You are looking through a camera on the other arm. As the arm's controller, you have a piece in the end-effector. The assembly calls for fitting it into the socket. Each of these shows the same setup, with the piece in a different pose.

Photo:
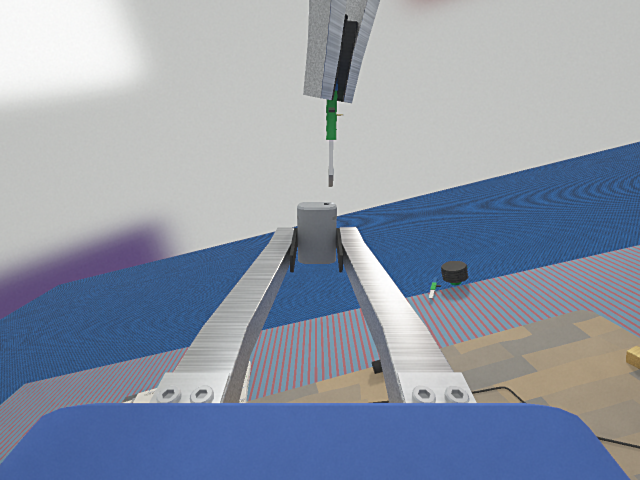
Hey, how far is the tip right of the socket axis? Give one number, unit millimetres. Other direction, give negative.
2.2
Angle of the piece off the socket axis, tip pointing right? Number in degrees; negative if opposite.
0
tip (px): [330, 185]
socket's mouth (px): [326, 203]
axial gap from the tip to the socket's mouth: 10.5 mm

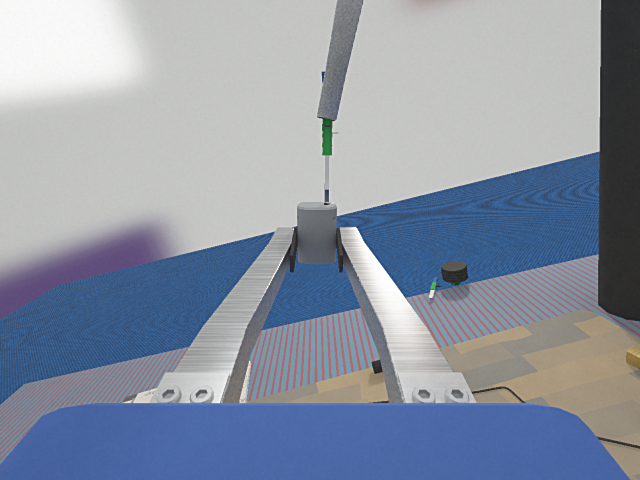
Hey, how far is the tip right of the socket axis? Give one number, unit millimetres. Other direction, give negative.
0.0
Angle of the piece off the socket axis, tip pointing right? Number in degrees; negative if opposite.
0
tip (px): [326, 201]
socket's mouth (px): [326, 203]
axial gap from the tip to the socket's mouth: 1.4 mm

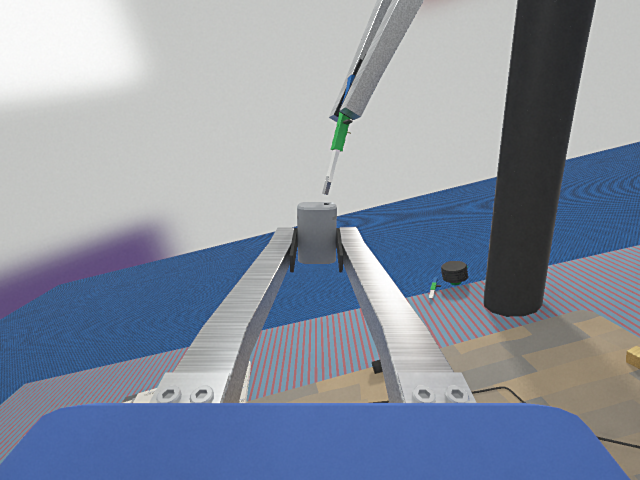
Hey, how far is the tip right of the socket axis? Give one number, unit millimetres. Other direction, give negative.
-0.9
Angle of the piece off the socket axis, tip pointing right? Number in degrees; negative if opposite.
-14
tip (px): [325, 194]
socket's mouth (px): [326, 203]
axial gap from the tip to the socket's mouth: 4.6 mm

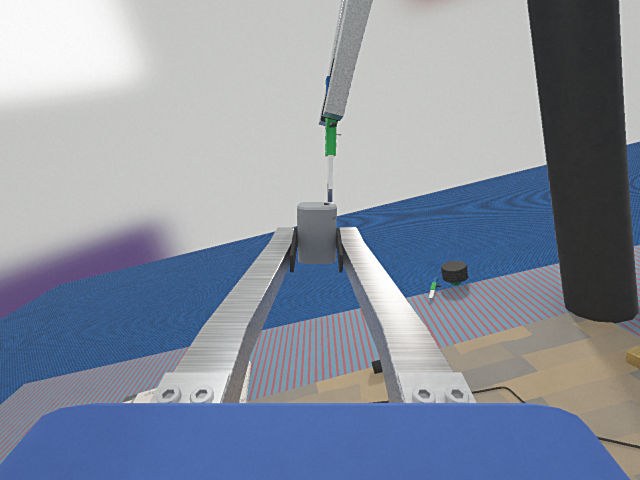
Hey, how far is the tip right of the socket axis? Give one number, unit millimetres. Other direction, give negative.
1.6
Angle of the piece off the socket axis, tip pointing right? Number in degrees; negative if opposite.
0
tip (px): [329, 202]
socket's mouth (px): [326, 203]
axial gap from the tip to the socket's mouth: 1.4 mm

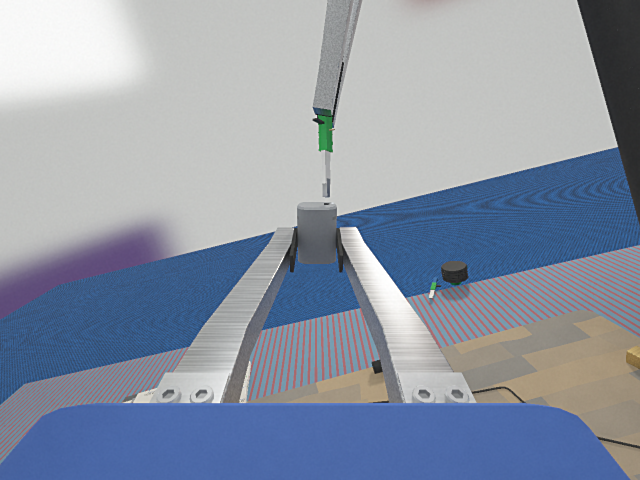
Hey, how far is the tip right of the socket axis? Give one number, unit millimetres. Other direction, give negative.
0.0
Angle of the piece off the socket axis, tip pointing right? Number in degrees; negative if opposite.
1
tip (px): [326, 197]
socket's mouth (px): [326, 203]
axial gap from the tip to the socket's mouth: 3.9 mm

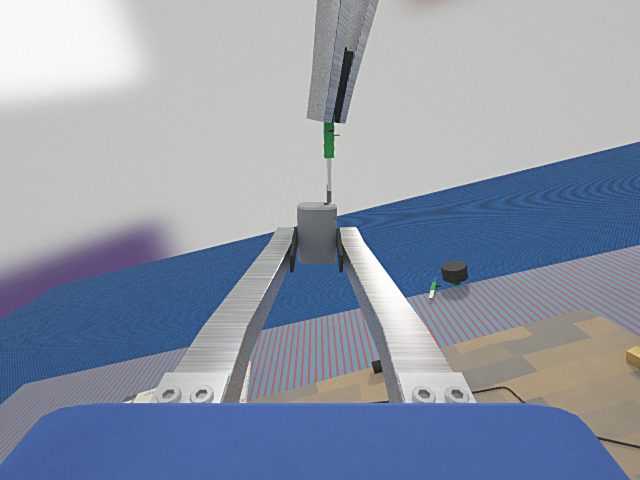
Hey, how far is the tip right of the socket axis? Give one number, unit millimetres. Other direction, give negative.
1.3
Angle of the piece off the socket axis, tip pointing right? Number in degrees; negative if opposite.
1
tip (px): [329, 201]
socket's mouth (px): [326, 203]
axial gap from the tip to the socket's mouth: 0.4 mm

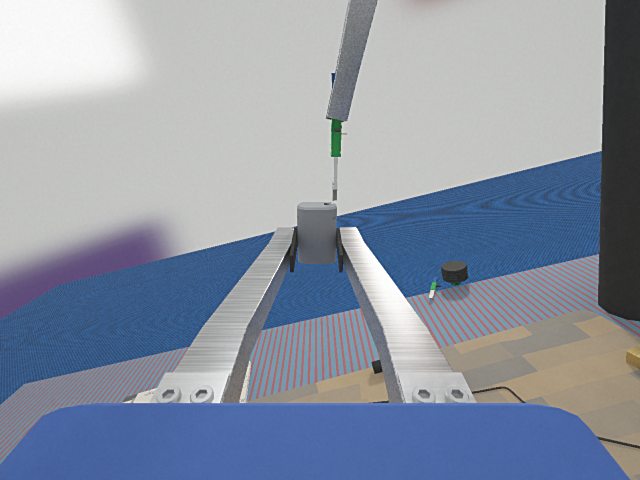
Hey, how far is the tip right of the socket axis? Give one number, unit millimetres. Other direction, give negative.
4.5
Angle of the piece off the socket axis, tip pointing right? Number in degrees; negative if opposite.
0
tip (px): [334, 199]
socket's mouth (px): [326, 203]
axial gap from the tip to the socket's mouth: 1.4 mm

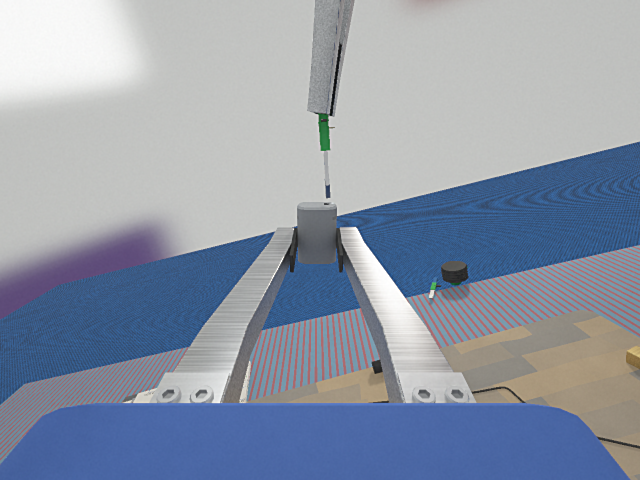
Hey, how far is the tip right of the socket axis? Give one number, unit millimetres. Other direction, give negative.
0.8
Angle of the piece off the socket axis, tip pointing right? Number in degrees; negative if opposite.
4
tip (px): [328, 197]
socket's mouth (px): [326, 203]
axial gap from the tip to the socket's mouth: 3.9 mm
